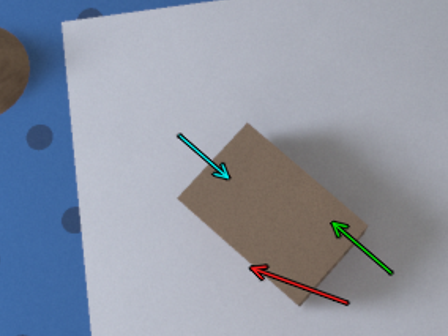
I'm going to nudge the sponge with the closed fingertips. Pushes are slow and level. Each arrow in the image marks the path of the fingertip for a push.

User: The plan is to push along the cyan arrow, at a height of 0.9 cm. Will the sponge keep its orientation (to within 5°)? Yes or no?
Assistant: Yes
